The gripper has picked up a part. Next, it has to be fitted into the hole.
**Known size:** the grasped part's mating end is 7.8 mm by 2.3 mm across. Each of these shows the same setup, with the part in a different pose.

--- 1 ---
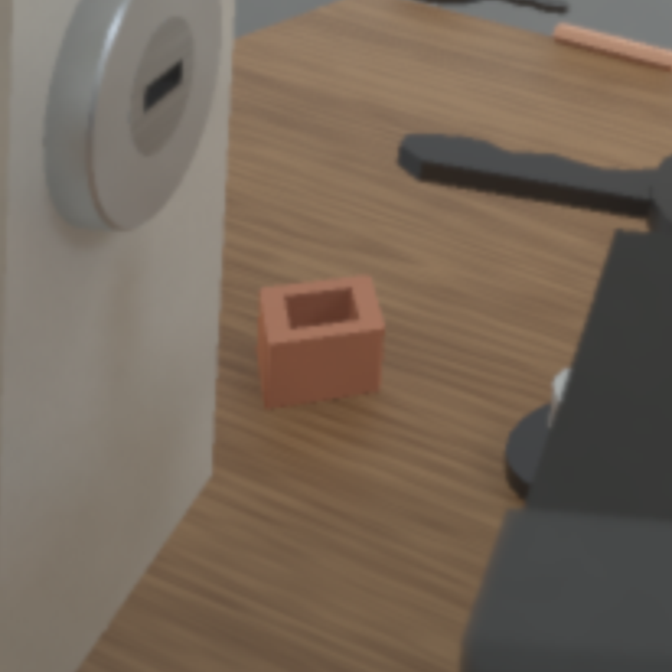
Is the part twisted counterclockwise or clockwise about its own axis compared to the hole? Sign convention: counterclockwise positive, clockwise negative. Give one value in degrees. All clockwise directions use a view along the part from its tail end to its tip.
0.3
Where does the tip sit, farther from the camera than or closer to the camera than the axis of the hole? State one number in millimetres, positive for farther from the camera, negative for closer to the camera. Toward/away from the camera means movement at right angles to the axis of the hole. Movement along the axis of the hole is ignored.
1.7
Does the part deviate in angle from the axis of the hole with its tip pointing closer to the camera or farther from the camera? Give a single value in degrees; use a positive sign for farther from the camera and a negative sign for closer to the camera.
-3.5
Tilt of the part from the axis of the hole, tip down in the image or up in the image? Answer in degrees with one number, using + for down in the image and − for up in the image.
-3.9
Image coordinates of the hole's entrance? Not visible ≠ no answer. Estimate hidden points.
[163, 85]

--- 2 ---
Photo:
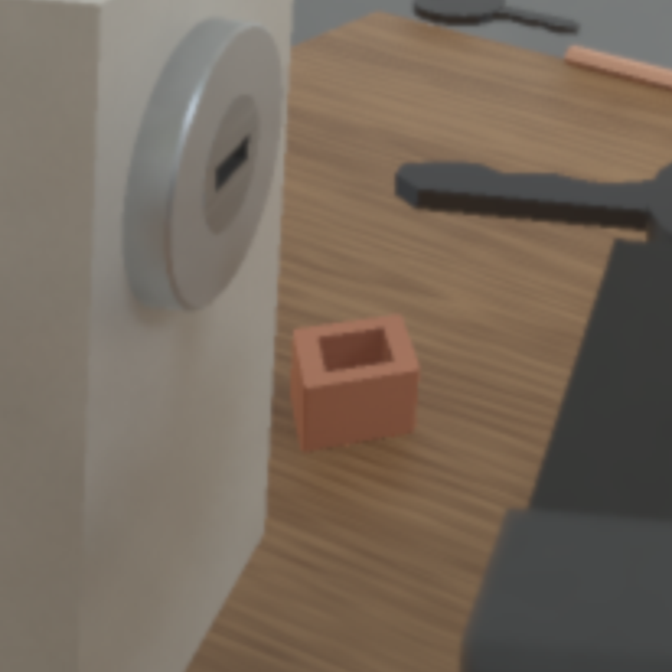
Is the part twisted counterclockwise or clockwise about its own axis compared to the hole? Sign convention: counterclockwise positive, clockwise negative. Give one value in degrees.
0.0
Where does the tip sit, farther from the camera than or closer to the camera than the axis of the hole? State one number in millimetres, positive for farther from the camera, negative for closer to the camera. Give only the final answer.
0.0
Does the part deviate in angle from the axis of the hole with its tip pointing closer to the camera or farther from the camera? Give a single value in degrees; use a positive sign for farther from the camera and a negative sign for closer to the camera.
0.0
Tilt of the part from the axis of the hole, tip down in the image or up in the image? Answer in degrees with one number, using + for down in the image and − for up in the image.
0.0
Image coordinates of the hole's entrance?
[231, 163]

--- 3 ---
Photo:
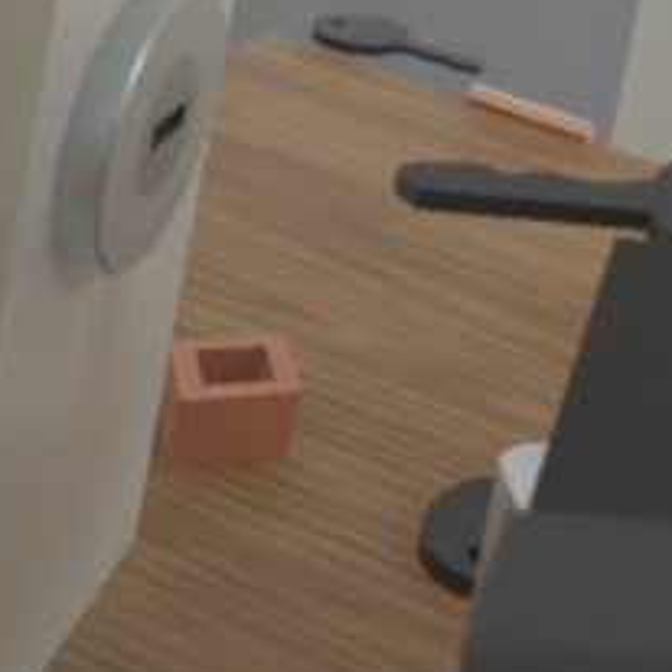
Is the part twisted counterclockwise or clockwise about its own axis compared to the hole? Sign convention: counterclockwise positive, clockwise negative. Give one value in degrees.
4.4
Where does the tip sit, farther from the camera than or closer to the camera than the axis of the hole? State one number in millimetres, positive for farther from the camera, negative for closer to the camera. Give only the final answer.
4.6
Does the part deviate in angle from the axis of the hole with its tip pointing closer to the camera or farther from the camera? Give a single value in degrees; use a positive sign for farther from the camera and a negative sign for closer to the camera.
4.5
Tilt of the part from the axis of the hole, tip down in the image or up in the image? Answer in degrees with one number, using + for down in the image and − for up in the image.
4.5
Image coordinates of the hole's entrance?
[168, 125]
